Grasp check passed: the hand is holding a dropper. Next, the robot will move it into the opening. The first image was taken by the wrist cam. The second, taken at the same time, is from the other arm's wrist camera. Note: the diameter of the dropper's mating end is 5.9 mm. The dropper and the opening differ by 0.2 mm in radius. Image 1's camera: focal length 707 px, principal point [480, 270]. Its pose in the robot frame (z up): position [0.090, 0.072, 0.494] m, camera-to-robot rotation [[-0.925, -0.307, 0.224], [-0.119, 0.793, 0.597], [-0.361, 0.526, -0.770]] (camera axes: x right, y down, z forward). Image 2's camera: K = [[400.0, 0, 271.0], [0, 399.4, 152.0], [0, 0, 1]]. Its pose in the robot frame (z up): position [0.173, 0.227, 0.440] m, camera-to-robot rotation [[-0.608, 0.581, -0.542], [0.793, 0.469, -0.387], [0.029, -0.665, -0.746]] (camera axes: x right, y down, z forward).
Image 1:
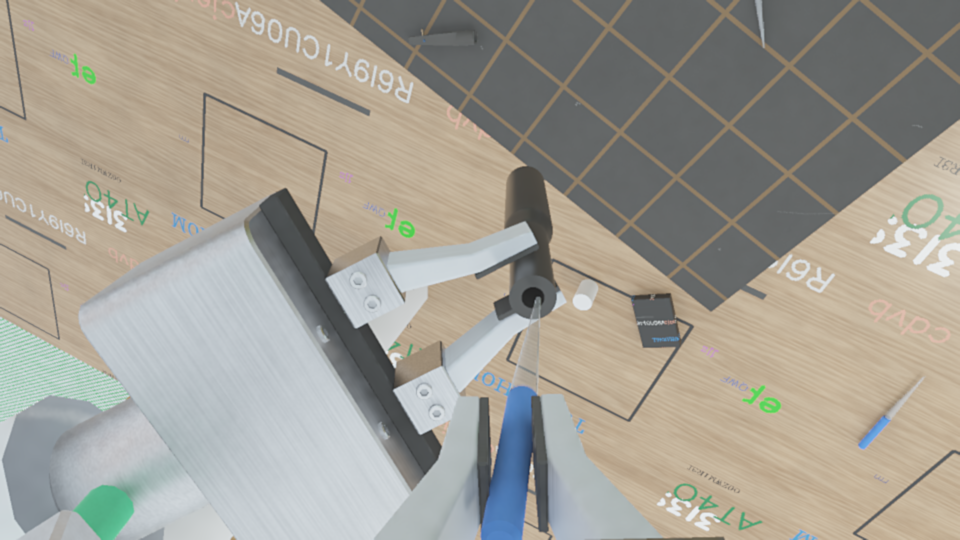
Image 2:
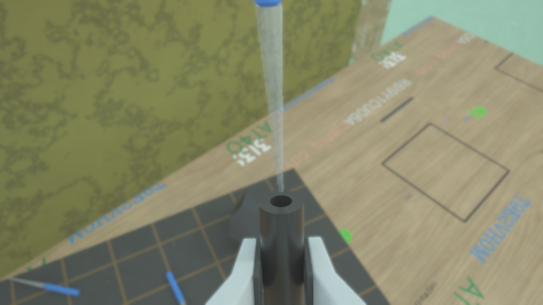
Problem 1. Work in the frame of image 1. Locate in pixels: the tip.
[538, 298]

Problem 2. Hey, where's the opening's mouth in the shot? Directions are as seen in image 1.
[533, 297]

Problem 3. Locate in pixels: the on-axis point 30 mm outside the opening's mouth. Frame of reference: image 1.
[536, 346]

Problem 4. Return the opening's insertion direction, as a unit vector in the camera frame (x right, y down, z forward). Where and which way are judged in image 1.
[0.04, -0.34, 0.94]

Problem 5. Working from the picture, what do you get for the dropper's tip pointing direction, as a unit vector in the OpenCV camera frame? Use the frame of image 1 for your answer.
[0.14, -0.35, 0.93]

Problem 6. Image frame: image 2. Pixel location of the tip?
[280, 191]

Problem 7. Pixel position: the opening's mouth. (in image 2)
[281, 201]

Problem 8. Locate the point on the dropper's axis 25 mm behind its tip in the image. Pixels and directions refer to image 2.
[275, 111]

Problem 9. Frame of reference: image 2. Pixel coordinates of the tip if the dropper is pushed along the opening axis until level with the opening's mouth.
[281, 198]

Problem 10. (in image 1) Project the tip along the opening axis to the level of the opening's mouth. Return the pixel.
[538, 295]

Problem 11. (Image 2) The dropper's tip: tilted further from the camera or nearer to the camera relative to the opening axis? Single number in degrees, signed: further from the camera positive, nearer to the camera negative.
5.0

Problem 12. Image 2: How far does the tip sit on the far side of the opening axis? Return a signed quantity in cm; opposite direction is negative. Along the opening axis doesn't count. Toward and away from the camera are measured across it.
0.15

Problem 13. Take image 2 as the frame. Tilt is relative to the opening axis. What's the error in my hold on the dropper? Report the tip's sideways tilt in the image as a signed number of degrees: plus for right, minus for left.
1.8°

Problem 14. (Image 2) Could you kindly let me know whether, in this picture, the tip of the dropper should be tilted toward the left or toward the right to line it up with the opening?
The tip should be tilted toward the left.

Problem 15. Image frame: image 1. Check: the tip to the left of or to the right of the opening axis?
Right

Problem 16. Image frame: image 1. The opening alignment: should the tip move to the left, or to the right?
Left
